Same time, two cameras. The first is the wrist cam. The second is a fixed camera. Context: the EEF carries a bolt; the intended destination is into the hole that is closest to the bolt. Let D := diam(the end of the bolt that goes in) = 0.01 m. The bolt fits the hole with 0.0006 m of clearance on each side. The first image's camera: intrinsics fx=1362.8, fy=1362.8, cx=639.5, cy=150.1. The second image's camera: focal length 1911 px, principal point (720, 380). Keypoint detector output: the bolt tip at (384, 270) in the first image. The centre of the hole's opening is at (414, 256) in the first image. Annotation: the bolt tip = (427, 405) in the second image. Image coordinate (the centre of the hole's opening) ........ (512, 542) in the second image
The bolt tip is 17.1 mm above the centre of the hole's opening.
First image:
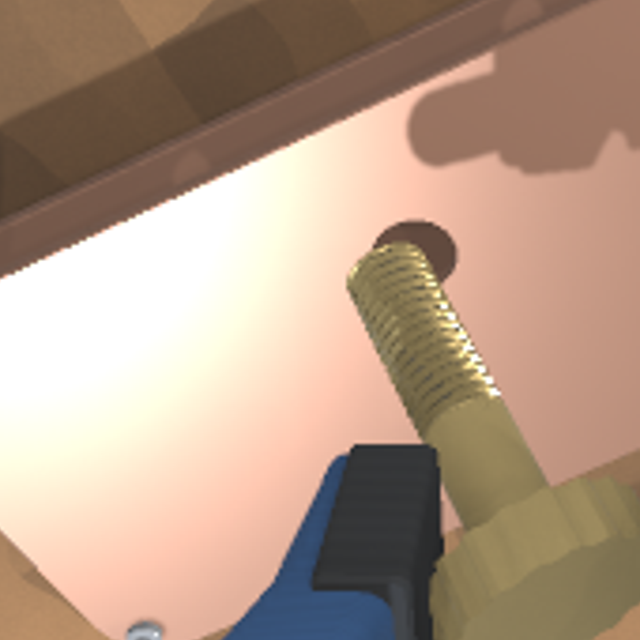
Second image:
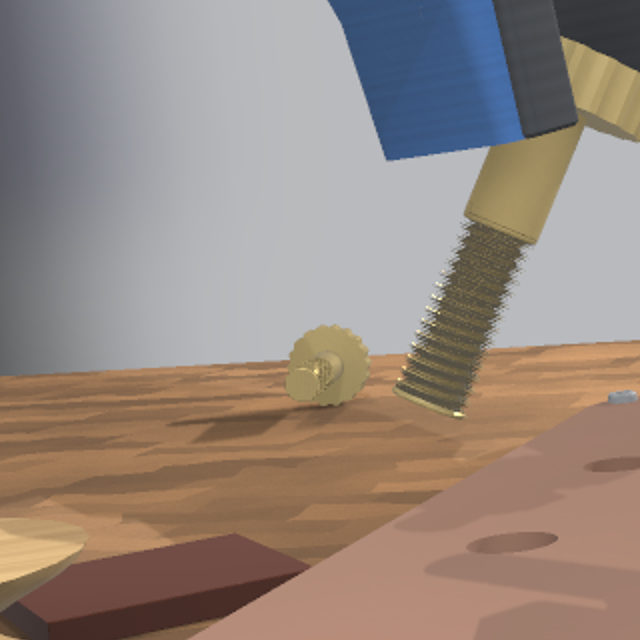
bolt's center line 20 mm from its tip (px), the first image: (452, 401)
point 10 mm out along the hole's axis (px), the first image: (413, 300)
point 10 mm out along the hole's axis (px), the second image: (504, 462)
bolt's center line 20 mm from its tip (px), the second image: (489, 254)
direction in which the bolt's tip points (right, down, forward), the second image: [-0.38, 0.92, 0.01]
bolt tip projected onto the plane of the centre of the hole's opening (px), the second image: (441, 541)
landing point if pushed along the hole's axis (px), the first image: (388, 196)
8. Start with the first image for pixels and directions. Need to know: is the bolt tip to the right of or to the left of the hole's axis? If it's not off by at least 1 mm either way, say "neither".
left
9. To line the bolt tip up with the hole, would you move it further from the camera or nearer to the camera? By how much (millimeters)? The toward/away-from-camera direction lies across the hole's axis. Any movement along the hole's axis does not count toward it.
9.1 mm further
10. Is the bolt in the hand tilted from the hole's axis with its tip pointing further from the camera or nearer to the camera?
nearer
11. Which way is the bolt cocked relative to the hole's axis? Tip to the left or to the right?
left
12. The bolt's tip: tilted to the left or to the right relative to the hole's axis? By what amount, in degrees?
23° left
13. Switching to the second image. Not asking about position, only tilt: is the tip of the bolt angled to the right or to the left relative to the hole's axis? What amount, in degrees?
28° left
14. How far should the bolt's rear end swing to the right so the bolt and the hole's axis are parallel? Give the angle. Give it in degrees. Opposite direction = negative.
-28
